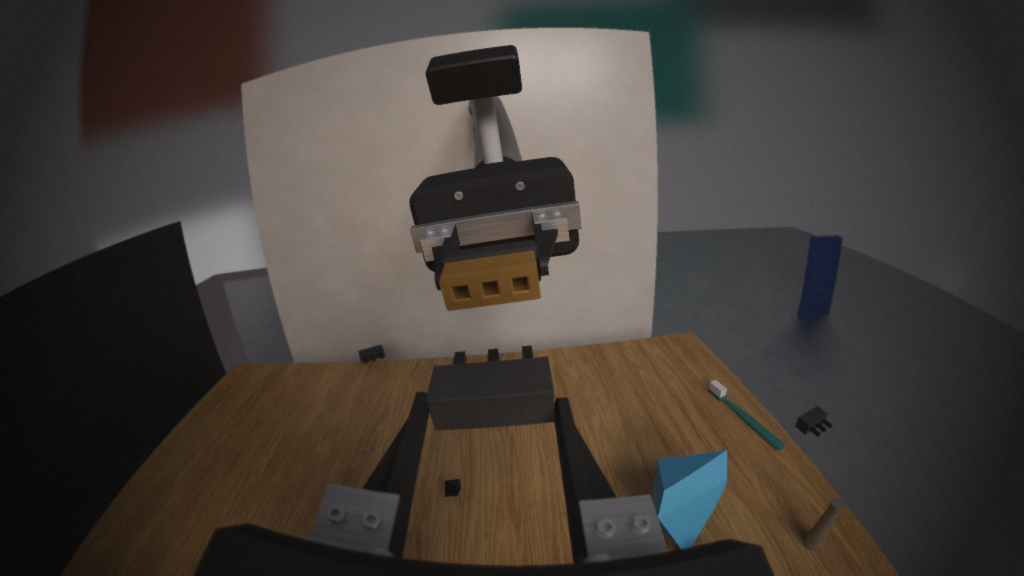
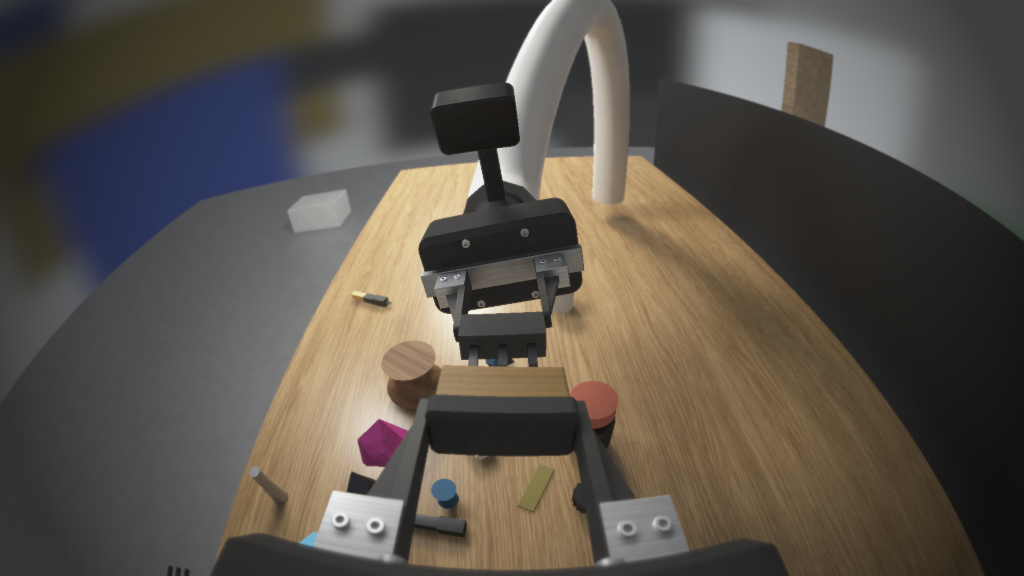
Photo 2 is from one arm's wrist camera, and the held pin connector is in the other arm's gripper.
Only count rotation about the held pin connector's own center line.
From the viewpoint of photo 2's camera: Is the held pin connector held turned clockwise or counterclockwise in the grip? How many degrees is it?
8.9 deg clockwise
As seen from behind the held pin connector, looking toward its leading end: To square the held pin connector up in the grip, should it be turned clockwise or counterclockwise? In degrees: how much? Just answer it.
8.9 deg clockwise
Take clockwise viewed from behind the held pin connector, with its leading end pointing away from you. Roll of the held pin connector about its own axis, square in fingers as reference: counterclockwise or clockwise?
Counterclockwise
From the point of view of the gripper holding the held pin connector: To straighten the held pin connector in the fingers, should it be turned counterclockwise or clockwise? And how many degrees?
8.9 deg clockwise
